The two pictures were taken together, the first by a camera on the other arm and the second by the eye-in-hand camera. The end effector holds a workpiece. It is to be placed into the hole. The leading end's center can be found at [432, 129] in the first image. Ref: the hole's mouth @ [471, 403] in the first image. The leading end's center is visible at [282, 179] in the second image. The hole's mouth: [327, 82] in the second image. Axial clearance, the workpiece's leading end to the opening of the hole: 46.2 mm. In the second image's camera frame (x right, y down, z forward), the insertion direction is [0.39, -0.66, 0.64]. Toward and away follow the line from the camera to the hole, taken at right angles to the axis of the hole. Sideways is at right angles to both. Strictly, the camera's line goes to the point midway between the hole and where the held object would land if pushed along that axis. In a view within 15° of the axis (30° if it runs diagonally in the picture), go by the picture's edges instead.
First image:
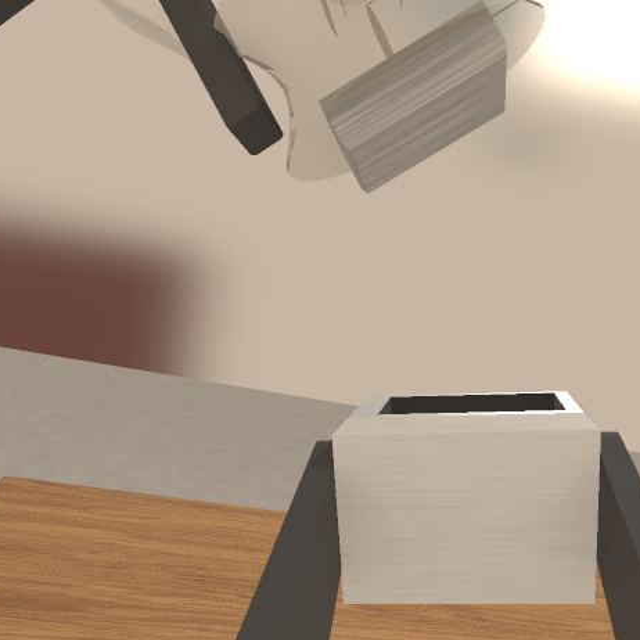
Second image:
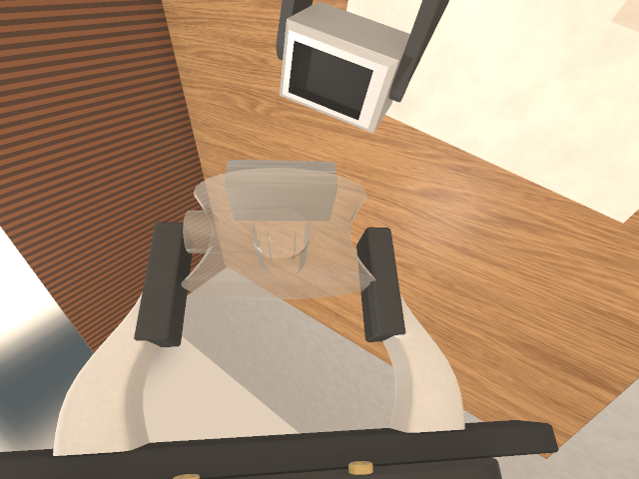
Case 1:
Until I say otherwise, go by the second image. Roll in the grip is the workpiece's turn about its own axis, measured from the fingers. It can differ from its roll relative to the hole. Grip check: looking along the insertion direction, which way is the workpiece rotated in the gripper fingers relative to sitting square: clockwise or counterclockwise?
Counterclockwise
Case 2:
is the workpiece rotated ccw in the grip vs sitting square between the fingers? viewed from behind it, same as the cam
yes
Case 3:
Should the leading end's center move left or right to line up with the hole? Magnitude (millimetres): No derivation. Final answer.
11 mm left
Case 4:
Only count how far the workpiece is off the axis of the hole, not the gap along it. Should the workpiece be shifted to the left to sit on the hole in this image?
Yes
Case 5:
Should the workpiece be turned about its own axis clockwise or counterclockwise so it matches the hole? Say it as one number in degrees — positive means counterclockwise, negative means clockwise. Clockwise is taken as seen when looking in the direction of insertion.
-3
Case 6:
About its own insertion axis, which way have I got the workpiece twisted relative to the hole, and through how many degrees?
Counterclockwise, through 3 degrees.
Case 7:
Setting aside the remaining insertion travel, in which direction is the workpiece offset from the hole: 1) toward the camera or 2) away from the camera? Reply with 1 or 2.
2
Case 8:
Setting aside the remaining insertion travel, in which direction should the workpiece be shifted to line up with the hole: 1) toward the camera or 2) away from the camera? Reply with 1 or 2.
1
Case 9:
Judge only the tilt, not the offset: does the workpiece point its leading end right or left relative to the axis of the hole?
left
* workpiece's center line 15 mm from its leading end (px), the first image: [391, 56]
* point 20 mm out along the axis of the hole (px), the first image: [469, 285]
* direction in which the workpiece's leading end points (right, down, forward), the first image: [0.47, 0.88, -0.04]
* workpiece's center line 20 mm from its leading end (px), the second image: [282, 237]
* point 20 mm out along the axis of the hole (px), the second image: [305, 103]
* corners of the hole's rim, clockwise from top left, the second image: [294, 40], [373, 70], [358, 120], [288, 92]
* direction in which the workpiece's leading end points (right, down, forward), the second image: [-0.04, -0.91, 0.42]
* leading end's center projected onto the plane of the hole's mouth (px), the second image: [336, 115]
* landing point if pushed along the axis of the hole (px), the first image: [439, 394]
